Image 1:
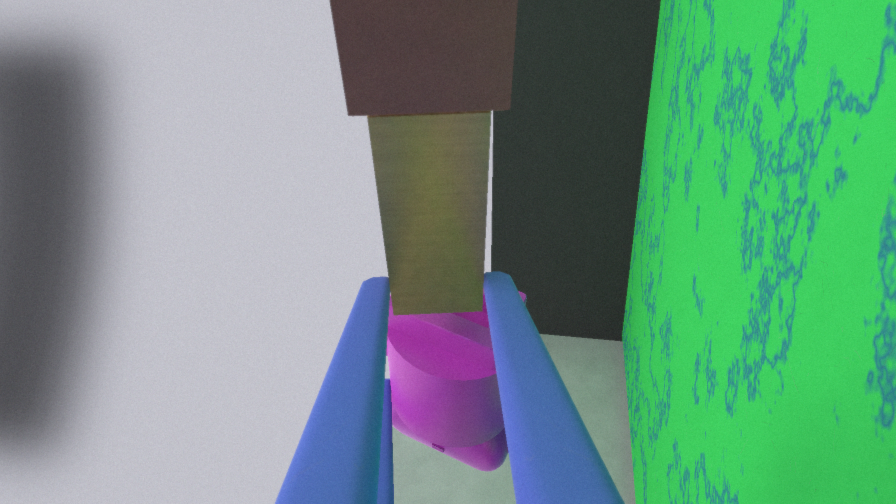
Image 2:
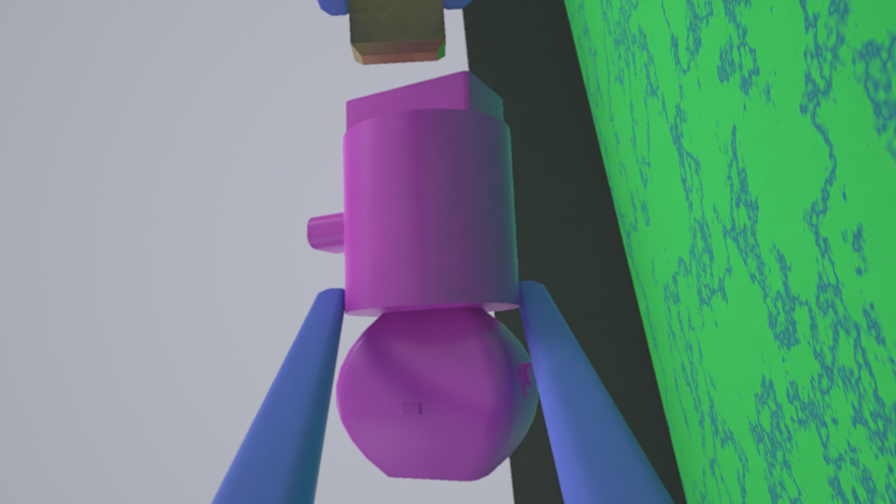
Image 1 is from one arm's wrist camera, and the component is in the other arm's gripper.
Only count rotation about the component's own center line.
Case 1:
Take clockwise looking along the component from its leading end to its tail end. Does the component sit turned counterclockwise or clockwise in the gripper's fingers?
clockwise
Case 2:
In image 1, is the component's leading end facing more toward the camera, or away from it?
toward
